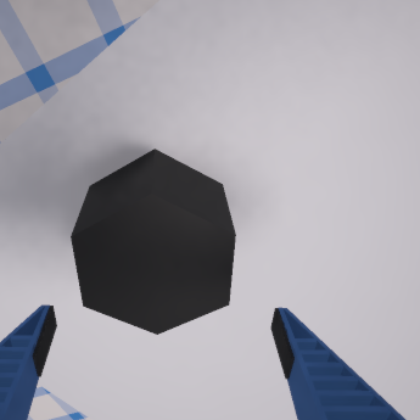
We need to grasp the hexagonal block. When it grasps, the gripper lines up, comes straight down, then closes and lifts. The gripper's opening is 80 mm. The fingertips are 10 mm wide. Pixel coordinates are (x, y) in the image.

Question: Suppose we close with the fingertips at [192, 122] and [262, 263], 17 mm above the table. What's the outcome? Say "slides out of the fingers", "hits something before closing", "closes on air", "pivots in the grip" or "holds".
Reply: slides out of the fingers
